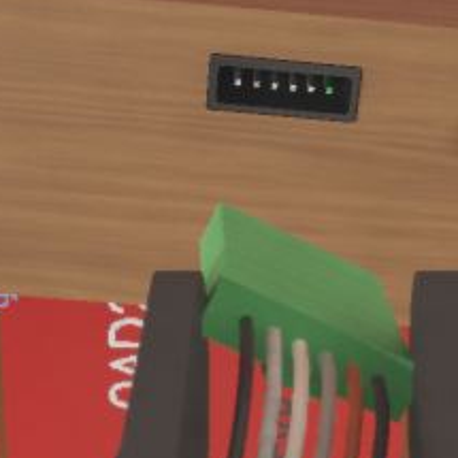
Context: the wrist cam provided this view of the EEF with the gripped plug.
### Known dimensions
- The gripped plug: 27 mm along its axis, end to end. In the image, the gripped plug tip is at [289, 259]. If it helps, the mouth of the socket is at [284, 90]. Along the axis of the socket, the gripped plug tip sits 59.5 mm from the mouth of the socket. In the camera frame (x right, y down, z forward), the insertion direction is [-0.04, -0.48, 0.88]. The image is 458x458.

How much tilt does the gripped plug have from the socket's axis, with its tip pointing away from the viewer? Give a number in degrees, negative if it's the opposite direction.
8.2
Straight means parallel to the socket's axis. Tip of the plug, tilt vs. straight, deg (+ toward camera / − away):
-8.2°
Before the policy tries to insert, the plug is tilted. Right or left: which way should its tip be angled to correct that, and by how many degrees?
Right, 3.2 degrees
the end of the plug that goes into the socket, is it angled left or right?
left
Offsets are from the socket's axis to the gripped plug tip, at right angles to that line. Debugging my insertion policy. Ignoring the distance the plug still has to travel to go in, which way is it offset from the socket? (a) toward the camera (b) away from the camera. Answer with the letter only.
a
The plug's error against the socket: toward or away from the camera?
Toward
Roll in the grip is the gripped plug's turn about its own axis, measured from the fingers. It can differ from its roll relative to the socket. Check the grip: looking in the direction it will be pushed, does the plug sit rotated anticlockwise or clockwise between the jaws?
It sits rotated clockwise between the jaws.
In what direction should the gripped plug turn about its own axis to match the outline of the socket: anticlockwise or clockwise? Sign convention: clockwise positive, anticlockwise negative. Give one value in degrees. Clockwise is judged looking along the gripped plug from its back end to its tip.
-21.3
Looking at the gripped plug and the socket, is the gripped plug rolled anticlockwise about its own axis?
No
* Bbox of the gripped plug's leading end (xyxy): [197, 200, 378, 316]
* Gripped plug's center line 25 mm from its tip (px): [310, 342]
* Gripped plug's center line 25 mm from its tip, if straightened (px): [296, 380]
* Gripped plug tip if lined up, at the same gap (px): [297, 279]
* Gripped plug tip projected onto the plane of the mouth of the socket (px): [277, 74]
